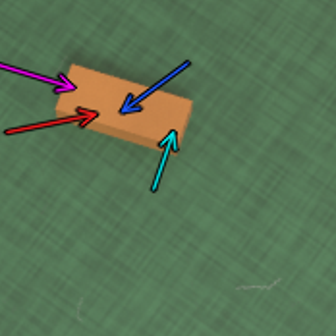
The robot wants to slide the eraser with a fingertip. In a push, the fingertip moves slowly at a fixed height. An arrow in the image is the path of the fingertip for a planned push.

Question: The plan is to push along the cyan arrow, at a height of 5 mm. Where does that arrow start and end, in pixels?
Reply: From (153, 189) to (173, 132)

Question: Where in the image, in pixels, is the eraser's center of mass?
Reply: (124, 110)

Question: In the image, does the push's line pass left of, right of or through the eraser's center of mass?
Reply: Right of it

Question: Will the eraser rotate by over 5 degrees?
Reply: Yes
